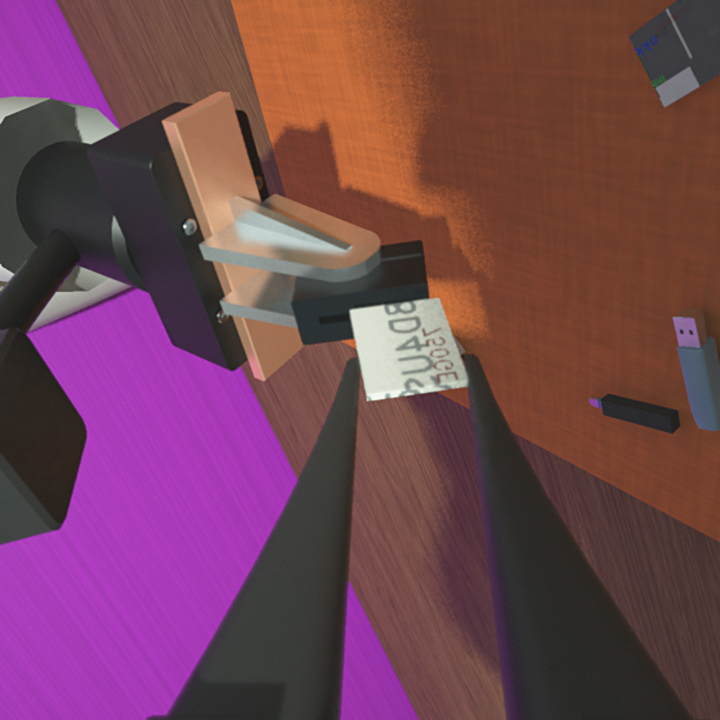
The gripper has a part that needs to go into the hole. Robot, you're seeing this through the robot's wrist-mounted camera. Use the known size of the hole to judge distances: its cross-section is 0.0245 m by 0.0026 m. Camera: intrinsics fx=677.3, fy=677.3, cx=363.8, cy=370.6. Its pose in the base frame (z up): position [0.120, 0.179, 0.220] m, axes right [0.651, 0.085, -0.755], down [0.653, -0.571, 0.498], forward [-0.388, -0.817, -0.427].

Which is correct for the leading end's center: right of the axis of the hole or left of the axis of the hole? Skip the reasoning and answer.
right
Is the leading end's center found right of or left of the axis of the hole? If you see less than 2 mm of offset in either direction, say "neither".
right
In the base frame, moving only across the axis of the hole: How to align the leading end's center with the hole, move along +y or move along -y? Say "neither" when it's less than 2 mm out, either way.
-y
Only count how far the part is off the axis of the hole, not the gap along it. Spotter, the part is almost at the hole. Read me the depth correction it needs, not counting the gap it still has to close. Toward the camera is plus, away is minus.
-5.9 mm
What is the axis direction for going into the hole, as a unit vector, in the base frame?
[-0.72, -0.25, -0.65]
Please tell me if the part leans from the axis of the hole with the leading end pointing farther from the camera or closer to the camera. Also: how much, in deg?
3° closer
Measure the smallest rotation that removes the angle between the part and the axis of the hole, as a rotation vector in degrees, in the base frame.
[0, -8, 3]
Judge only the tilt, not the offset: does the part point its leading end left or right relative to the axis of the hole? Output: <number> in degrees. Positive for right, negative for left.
-8
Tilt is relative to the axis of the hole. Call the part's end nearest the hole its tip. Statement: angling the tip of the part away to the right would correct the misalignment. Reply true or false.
true
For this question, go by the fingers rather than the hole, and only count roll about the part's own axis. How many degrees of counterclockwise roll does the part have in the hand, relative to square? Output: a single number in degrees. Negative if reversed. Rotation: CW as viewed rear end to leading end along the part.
0
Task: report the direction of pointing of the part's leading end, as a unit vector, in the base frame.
[-0.81, -0.21, -0.54]
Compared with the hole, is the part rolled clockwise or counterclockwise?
clockwise
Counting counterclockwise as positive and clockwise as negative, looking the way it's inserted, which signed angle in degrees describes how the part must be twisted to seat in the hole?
6°
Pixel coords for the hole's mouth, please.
[362, 315]
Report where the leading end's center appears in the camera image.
[394, 306]
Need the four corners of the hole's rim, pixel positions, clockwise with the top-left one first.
[318, 317], [406, 305], [407, 313], [320, 324]
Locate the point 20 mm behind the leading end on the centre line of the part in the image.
[408, 356]
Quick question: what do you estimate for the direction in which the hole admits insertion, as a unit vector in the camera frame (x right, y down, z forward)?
[0.01, -0.65, 0.76]
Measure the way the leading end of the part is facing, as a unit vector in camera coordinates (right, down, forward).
[-0.14, -0.68, 0.72]
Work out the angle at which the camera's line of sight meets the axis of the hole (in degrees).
36
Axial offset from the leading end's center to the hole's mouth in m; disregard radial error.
0.0045 m
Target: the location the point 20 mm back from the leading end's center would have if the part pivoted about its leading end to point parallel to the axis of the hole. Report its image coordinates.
[396, 354]
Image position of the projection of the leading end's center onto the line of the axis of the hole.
[362, 324]
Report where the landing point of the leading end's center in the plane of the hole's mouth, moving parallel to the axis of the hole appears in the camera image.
[394, 296]
